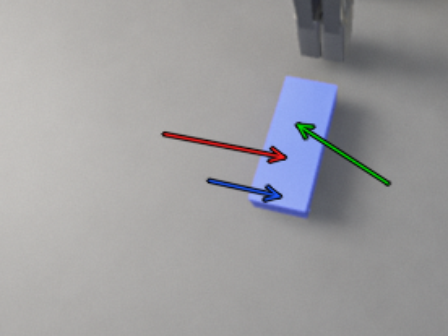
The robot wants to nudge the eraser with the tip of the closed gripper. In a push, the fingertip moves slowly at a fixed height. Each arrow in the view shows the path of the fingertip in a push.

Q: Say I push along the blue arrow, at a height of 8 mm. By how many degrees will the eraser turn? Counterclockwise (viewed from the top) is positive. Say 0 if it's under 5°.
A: 33
